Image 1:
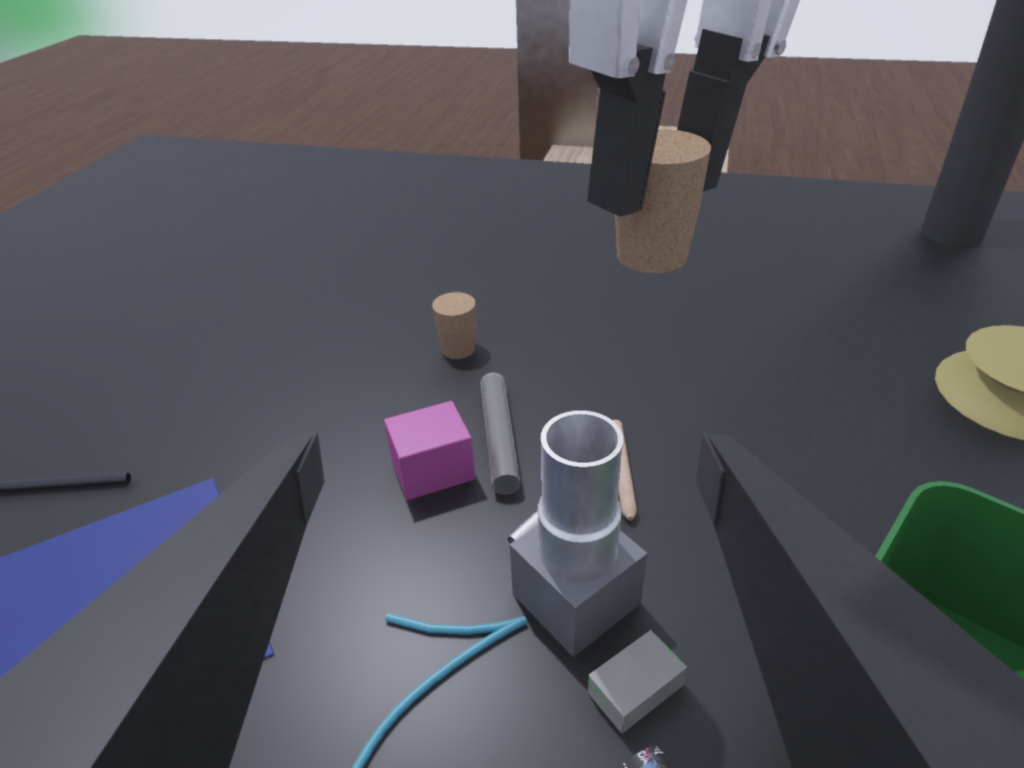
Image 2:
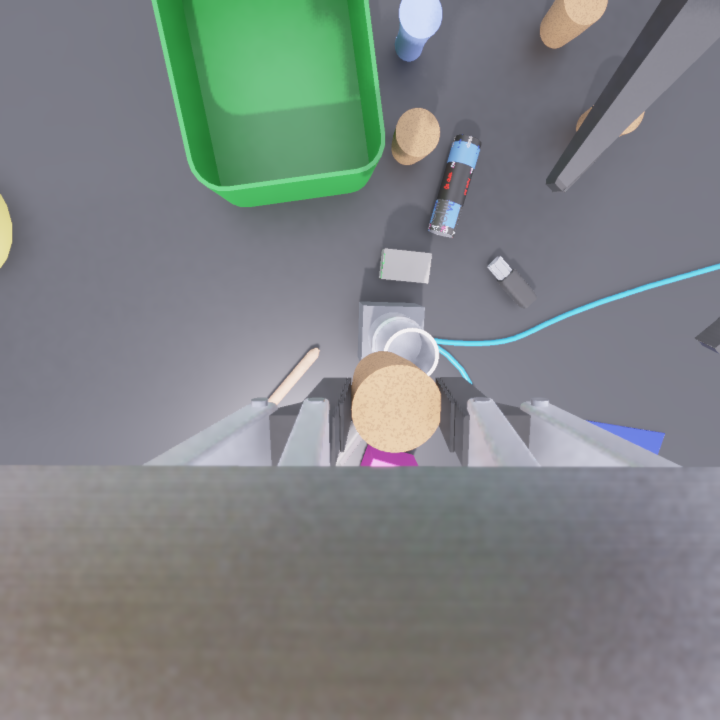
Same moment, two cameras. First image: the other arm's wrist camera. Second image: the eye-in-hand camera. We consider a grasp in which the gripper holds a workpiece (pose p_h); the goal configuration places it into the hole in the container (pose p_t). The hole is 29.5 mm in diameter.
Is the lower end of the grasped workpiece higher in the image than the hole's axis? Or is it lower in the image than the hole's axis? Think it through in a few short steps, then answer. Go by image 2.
Leading end at x=382, y=379, hole at x=411, y=356
Gap along the axis ≈ 75.0 mm
Pushed straight in, it lands at x=365, y=347
Its miss has a component of 9.4 px up in the image
Scale that way ≈ 1.68 px/mm
Offset = 9.4 / 1.68 = 5.6 mm
=> Higher
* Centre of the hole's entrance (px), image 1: x=581, y=437
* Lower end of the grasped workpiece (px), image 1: x=651, y=255
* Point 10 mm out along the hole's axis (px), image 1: x=582, y=419
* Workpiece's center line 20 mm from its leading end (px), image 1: x=656, y=202
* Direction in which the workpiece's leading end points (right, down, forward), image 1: [0.03, 0.78, 0.62]
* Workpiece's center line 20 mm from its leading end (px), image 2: x=389, y=393
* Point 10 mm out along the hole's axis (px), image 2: x=414, y=359
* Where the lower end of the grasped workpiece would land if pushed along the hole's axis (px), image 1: x=636, y=414
